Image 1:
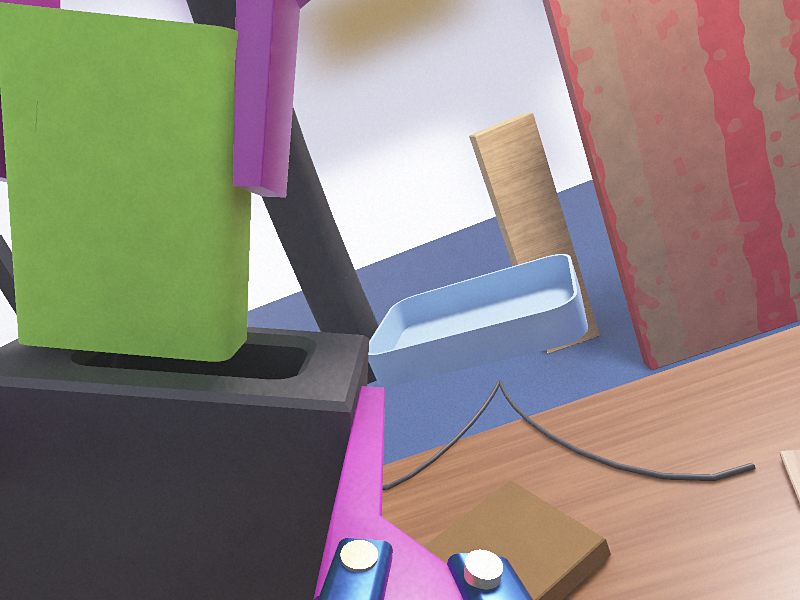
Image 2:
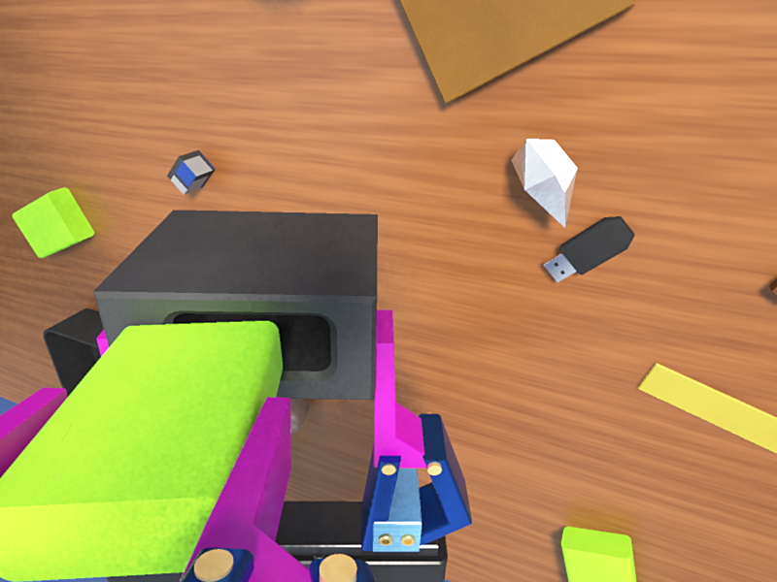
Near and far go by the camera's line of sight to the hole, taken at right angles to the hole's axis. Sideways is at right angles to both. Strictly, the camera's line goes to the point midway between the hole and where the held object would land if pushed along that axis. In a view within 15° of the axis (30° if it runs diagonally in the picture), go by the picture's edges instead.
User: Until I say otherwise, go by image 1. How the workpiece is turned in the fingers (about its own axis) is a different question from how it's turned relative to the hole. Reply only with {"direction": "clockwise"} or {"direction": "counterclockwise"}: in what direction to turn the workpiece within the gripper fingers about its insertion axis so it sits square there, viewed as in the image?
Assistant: {"direction": "clockwise"}
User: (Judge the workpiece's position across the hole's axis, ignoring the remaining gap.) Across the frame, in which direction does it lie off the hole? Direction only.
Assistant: left
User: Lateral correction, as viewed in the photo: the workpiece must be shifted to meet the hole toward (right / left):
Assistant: Right
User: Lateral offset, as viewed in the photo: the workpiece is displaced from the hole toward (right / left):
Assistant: Left
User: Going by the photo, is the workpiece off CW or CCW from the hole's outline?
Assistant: It's off 2° CCW.
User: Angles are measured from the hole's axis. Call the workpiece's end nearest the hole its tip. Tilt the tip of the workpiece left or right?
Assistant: Right
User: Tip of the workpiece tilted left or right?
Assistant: Left
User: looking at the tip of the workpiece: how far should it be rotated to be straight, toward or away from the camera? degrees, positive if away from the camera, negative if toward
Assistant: +3°
